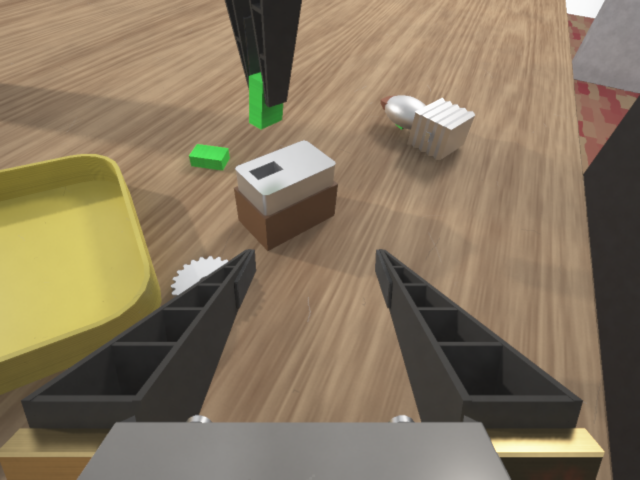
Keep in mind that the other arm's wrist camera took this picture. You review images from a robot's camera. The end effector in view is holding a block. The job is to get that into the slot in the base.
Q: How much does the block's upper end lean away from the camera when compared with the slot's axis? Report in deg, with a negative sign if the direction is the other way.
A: 0
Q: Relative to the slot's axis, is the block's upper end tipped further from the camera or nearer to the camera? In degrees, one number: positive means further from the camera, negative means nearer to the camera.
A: 0
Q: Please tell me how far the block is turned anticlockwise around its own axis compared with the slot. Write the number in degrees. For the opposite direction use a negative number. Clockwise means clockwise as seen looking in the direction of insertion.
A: 12
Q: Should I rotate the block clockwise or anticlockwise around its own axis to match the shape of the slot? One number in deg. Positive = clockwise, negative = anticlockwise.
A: 12
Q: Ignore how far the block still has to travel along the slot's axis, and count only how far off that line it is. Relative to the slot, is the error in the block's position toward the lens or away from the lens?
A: Away from the lens
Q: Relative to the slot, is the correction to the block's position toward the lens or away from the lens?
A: Toward the lens
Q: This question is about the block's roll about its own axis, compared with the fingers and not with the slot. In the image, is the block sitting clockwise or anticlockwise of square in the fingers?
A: anticlockwise
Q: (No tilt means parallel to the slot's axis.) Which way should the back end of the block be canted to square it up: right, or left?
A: It should be canted left.
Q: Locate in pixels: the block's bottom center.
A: [265, 121]
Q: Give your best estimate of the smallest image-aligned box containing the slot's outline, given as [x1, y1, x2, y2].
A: [248, 160, 284, 180]
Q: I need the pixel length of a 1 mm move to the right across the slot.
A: 1.7
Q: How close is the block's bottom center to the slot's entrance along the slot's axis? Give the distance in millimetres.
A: 25.3 mm
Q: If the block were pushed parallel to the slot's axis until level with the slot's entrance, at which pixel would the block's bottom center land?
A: [268, 160]
